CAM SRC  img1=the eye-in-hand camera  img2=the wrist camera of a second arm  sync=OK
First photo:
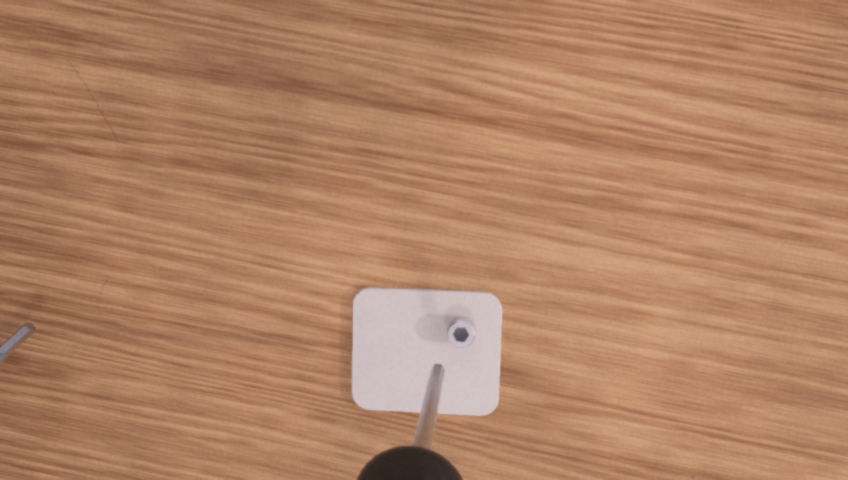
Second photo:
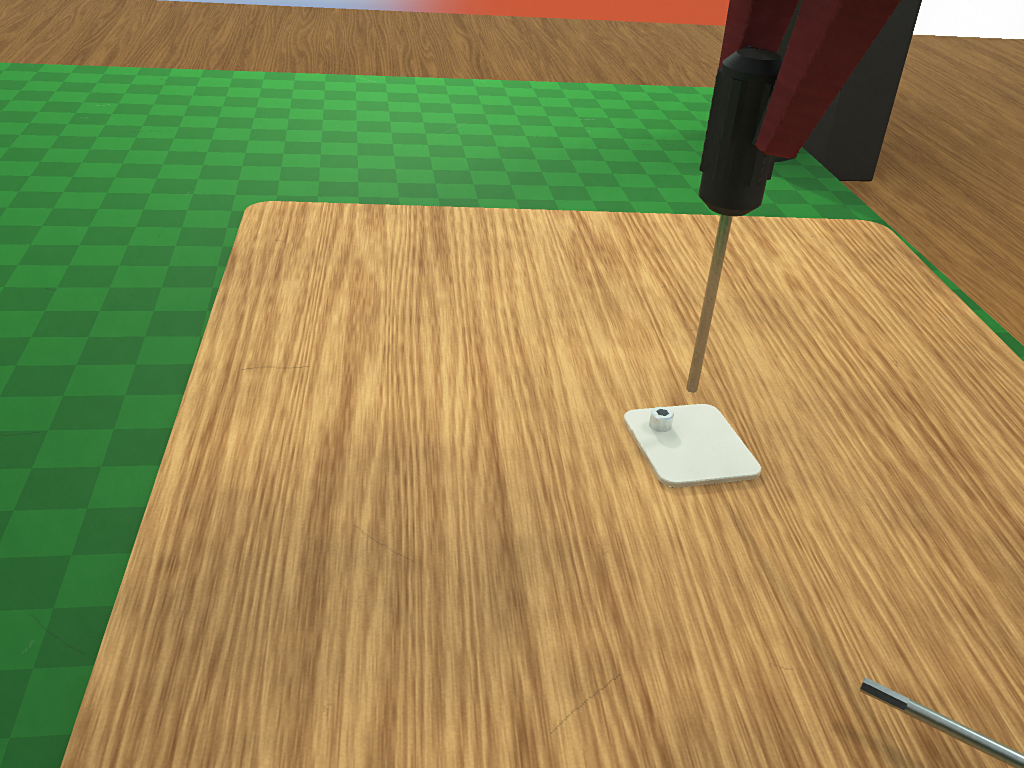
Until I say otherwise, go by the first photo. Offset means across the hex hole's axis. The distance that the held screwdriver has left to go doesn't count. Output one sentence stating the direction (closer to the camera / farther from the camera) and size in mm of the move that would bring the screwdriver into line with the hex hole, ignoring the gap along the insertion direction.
Move it 6.4 mm closer to the camera.
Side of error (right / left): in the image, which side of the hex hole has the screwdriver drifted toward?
Left
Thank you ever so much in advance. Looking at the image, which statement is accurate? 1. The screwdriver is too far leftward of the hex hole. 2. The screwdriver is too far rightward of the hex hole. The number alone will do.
1
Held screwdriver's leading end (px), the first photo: (438, 369)
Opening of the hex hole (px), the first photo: (460, 334)
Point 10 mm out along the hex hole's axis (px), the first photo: (459, 345)
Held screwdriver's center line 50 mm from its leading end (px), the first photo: (418, 463)
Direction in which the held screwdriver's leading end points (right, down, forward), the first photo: [0.09, -0.13, 0.99]
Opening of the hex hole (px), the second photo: (662, 412)
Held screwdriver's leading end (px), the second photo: (691, 390)
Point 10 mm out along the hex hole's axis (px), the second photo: (667, 385)
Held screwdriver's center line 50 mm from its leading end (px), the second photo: (721, 240)
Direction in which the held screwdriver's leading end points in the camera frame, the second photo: [-0.07, 0.84, 0.53]
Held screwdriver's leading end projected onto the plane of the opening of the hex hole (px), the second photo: (685, 419)
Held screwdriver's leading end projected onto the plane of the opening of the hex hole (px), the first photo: (440, 356)
